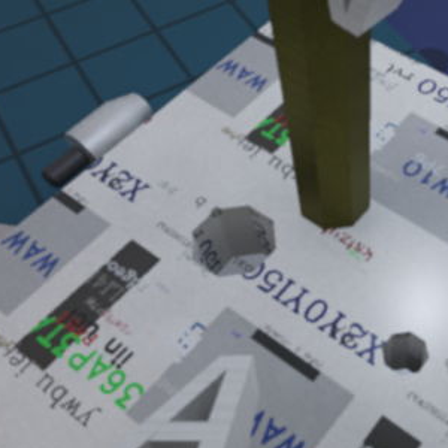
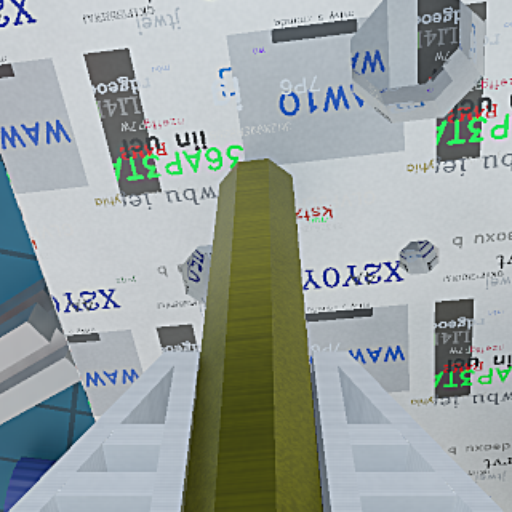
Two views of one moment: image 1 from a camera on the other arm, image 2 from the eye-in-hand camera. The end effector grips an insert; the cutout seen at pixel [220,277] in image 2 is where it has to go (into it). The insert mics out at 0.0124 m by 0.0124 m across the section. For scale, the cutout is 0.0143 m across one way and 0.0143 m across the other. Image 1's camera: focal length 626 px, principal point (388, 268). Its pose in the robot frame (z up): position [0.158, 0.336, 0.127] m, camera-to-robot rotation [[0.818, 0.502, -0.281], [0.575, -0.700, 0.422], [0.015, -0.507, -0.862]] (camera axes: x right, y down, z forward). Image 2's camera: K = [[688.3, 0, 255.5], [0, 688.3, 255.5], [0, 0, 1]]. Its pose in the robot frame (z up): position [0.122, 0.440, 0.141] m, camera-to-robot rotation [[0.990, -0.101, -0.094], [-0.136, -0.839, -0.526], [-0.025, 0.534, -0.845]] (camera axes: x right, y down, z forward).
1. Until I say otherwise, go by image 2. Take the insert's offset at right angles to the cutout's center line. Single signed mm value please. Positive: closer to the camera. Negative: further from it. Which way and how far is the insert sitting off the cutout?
18.4
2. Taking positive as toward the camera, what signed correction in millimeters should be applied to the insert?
-18.4 mm
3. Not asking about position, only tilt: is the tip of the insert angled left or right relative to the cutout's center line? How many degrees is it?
Left, 1 degree
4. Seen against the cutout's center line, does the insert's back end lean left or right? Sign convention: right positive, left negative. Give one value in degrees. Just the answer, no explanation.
1
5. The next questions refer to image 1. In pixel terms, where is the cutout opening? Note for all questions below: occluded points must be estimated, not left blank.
(233, 239)
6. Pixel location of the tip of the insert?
(333, 200)
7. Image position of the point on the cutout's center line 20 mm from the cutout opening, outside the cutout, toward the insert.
(207, 166)
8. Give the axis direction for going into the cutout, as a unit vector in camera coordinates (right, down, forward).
[-0.02, 0.51, 0.86]
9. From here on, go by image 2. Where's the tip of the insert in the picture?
(257, 193)
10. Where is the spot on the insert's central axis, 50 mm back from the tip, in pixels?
(256, 400)
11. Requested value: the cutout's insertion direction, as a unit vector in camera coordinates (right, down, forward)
[0.03, -0.53, 0.85]
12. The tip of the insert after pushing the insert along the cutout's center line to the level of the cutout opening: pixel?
(257, 191)
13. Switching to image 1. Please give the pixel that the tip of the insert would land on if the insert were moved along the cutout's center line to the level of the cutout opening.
(334, 202)
